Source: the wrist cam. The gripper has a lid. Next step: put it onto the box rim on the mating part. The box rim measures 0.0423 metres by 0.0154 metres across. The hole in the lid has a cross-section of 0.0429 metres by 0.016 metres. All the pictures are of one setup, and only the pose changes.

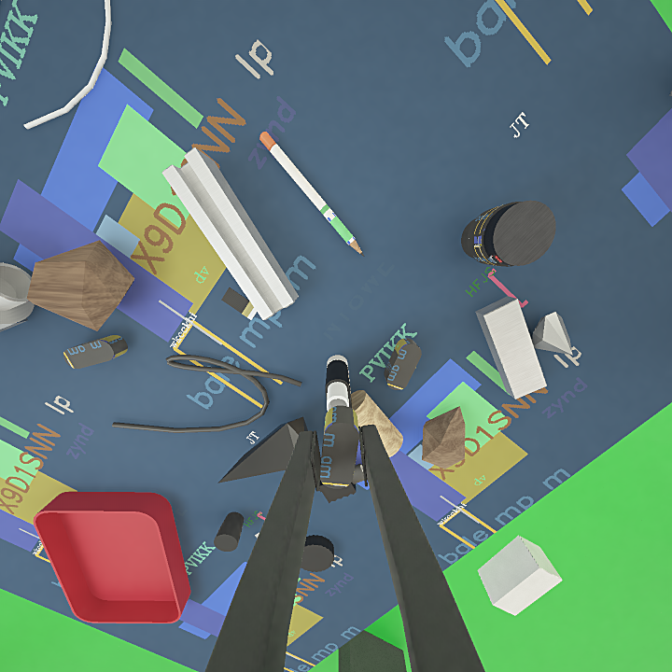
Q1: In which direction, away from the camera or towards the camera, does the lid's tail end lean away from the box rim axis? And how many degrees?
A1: away, 1°

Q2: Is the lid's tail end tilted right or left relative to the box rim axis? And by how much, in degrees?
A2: 0°

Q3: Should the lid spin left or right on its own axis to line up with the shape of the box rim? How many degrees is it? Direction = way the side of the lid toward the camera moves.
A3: left, 13°
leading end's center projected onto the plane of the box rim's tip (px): [338, 414]

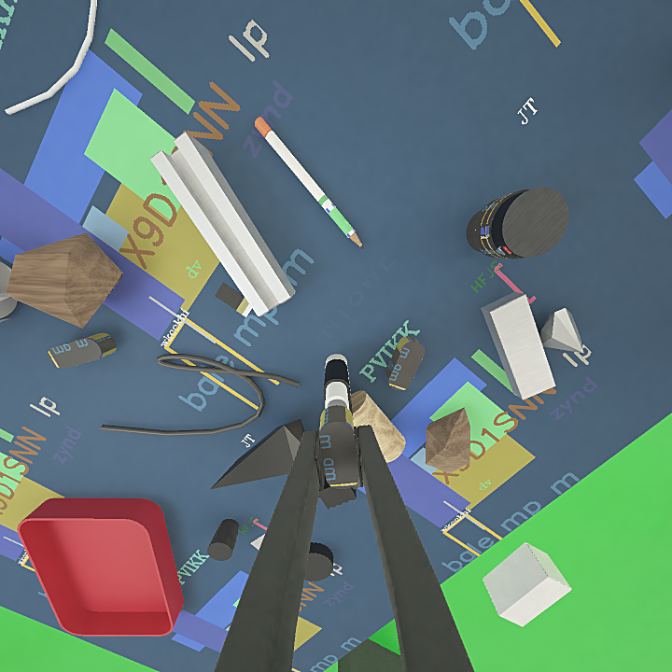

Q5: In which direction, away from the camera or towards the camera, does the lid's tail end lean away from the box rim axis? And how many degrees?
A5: 0°

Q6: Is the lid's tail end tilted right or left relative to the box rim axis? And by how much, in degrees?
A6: 0°

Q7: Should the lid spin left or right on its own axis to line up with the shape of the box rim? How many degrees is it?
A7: 0°
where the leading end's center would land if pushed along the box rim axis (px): [339, 423]

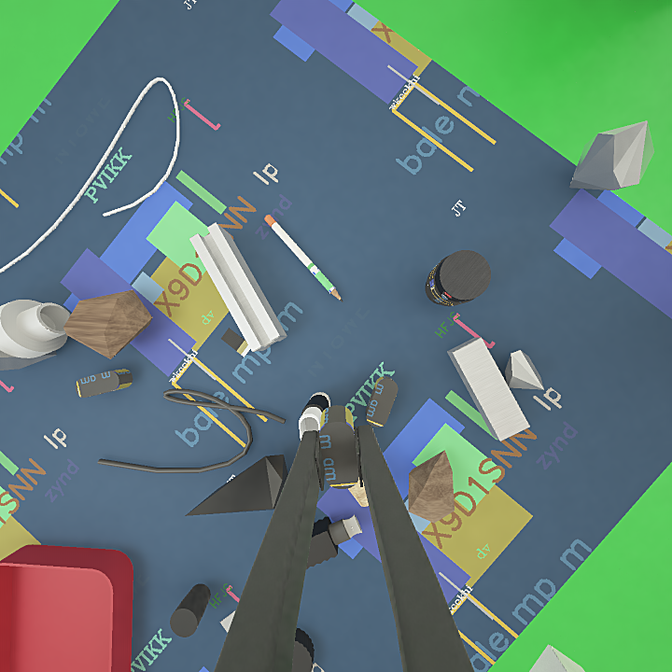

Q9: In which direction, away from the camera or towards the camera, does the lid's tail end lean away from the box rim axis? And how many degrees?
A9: away, 16°

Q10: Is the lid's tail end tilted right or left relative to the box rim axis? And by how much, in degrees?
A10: right, 8°

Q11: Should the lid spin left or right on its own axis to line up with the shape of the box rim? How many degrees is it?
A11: 0°
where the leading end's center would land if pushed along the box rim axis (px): [341, 423]

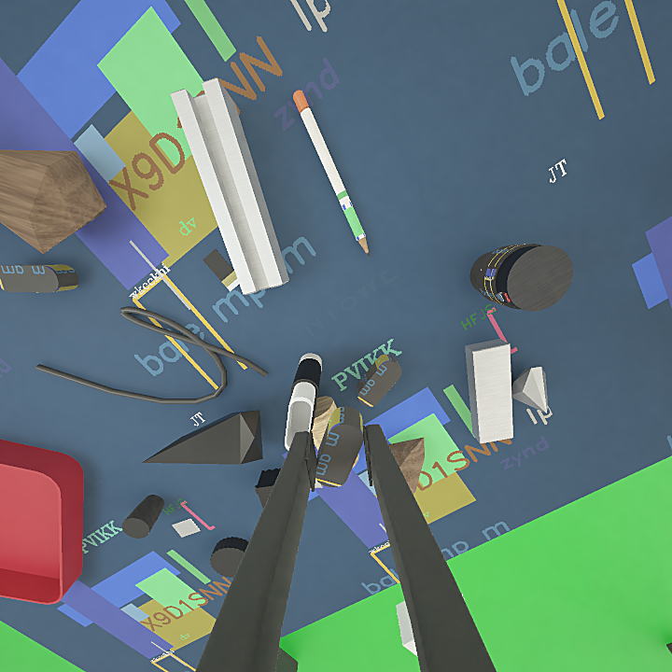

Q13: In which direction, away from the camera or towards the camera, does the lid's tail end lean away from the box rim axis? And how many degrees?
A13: away, 3°

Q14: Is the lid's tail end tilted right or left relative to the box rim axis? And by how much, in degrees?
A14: left, 2°

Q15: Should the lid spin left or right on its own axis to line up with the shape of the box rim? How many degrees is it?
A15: left, 9°
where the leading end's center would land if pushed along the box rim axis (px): [339, 430]

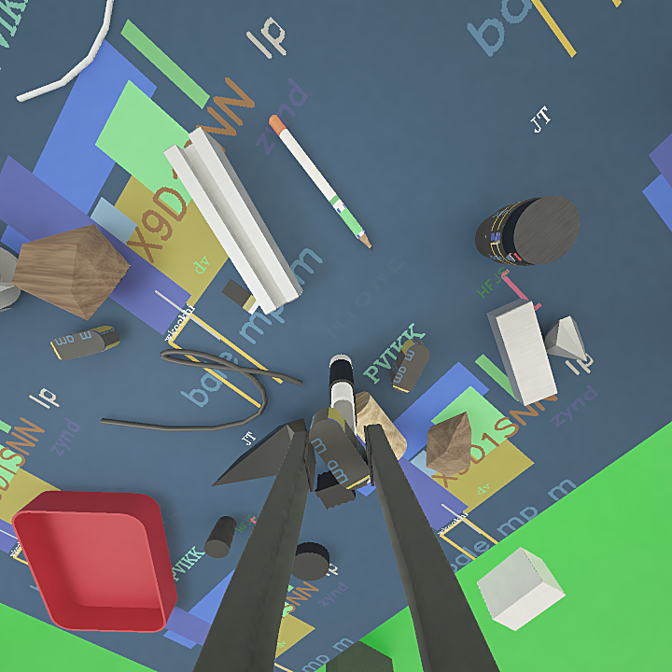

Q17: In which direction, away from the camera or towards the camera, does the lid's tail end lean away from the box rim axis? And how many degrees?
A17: towards, 9°

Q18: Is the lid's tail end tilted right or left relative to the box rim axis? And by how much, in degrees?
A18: left, 1°

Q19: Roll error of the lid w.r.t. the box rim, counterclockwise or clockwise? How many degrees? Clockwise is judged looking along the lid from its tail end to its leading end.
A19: counterclockwise, 28°
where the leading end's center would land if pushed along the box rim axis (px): [339, 424]

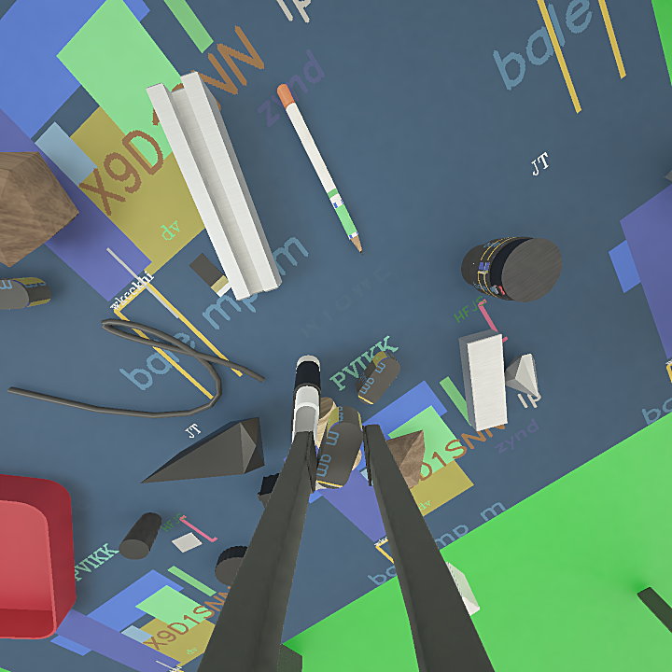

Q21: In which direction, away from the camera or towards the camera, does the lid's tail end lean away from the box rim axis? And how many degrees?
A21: towards, 1°

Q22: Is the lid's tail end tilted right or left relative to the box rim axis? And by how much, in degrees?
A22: left, 5°

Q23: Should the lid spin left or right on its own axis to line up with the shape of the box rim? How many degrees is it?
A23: left, 9°
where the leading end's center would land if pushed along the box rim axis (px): [337, 432]

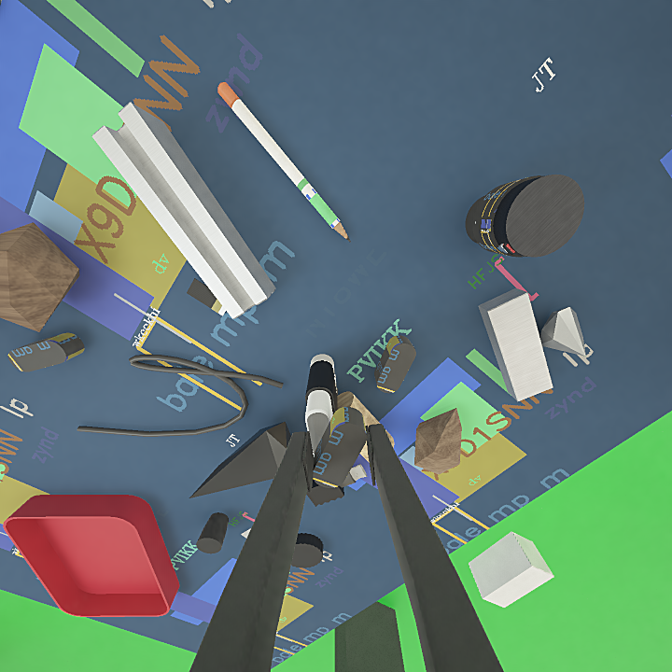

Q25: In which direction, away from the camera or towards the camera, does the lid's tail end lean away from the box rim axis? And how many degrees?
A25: towards, 5°

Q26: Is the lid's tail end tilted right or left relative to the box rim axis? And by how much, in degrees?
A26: left, 1°

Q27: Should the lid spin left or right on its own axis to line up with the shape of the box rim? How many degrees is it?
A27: left, 31°
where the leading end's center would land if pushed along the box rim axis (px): [338, 435]

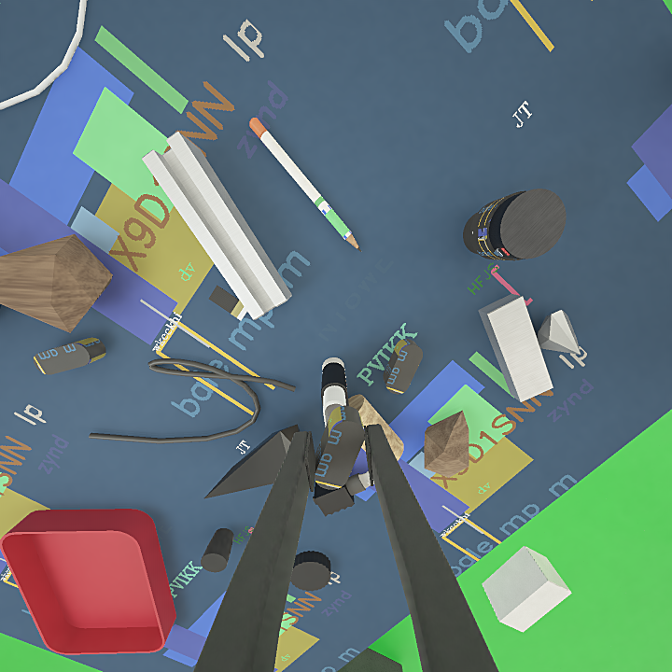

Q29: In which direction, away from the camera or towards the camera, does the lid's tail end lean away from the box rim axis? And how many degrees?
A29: towards, 1°

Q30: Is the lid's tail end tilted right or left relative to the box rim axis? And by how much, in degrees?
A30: right, 2°

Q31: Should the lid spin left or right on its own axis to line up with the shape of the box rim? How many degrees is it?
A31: left, 26°
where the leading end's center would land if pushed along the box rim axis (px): [337, 428]
